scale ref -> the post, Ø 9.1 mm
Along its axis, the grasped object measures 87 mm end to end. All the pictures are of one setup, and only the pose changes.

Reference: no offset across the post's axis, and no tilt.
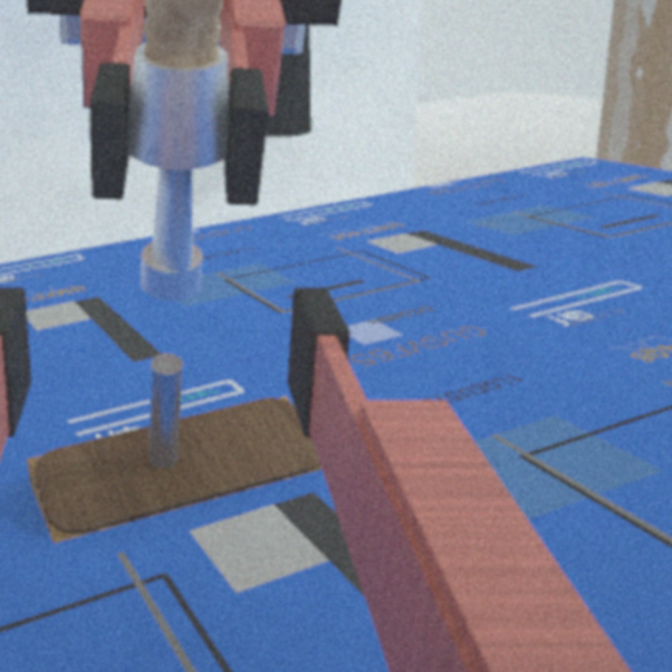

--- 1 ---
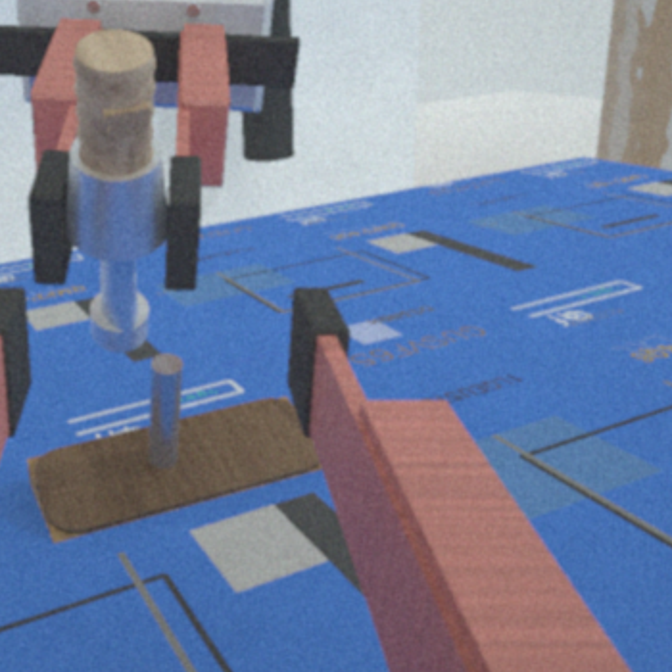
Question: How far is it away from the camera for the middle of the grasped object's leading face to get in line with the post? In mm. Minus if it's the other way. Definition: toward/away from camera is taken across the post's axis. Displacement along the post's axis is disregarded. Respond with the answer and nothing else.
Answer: -0.6
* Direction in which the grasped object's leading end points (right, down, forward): [-0.02, 0.65, 0.76]

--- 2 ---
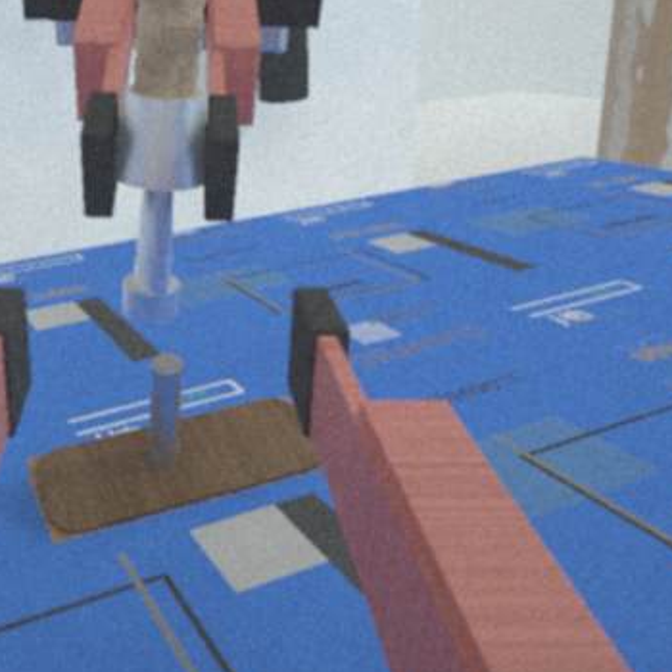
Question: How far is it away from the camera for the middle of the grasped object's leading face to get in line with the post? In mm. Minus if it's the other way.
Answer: -7.6
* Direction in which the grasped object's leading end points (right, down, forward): [-0.07, 0.88, 0.46]

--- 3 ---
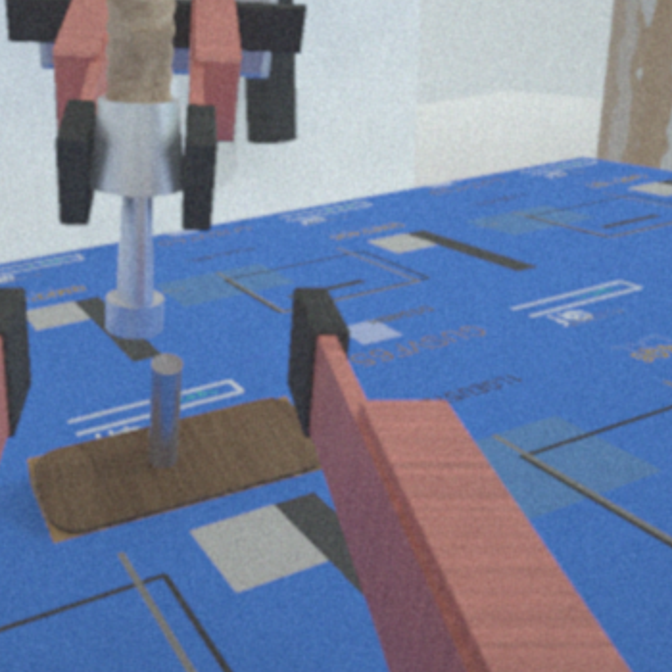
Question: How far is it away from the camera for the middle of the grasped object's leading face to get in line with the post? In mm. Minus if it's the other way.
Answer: -0.3
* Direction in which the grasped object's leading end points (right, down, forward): [-0.03, 0.93, 0.37]

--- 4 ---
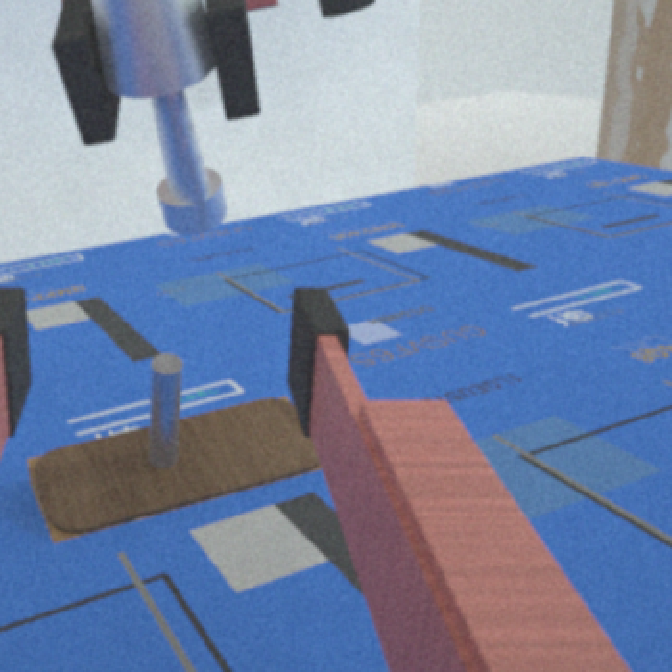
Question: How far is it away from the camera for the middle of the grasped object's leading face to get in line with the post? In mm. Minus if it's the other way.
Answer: 1.4
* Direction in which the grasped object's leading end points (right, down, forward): [0.21, 0.71, 0.67]

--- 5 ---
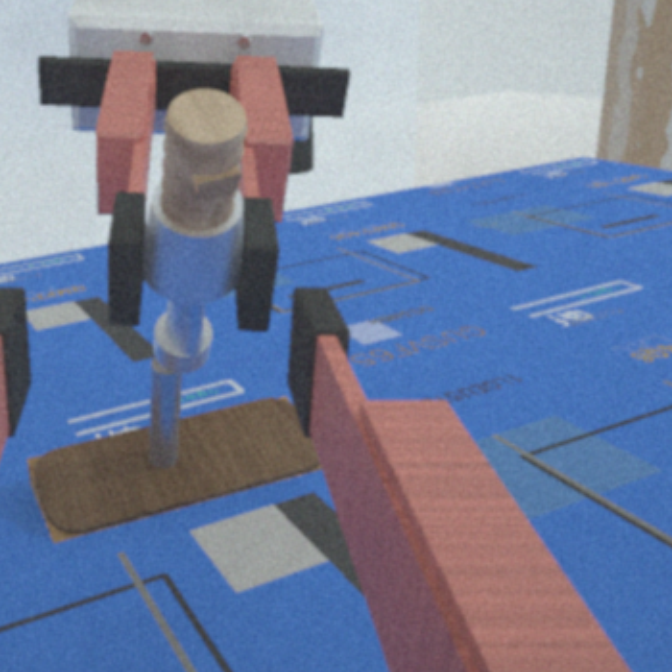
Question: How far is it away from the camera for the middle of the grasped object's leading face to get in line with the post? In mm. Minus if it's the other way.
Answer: -0.6
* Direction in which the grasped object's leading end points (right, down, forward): [-0.03, 0.56, 0.83]

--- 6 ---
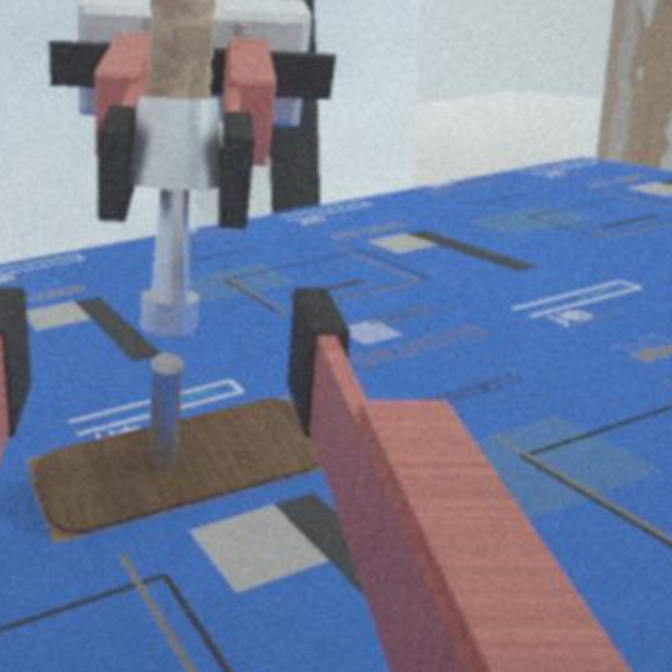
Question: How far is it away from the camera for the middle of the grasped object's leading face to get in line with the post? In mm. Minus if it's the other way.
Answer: -1.3
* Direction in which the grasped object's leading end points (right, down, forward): [-0.04, 0.95, 0.30]

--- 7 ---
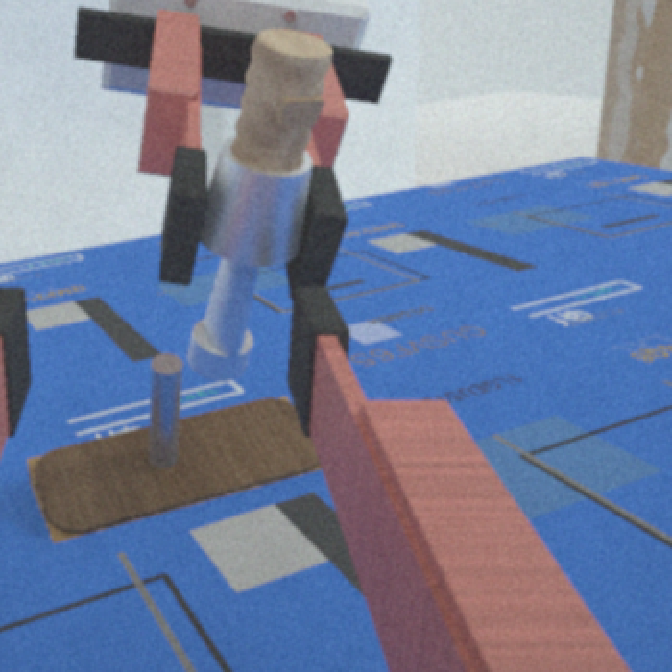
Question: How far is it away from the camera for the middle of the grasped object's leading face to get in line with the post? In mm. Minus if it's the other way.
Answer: 10.3
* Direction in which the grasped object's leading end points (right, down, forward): [-0.14, 0.78, 0.61]
